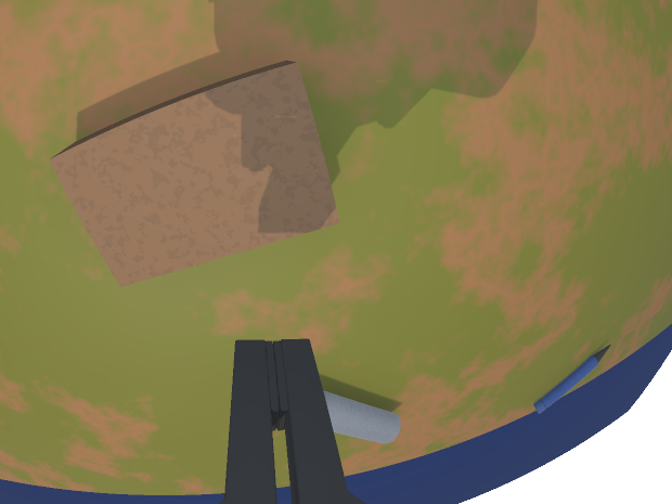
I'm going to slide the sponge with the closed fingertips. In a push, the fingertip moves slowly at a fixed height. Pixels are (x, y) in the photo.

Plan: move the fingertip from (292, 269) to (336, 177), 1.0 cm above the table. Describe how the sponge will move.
It slides, and turns counterclockwise by about 20° (seen from above).
